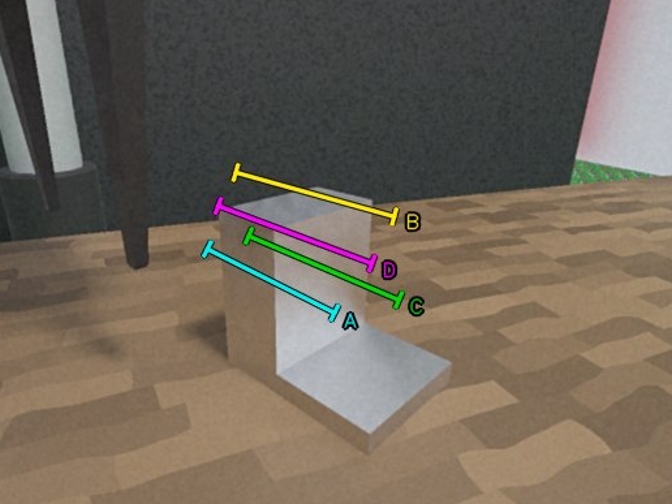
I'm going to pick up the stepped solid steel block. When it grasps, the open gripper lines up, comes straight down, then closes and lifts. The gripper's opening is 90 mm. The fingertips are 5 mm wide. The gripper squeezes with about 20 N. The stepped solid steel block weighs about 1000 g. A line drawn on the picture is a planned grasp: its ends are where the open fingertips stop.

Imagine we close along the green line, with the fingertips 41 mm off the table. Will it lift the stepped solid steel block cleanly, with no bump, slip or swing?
Yes
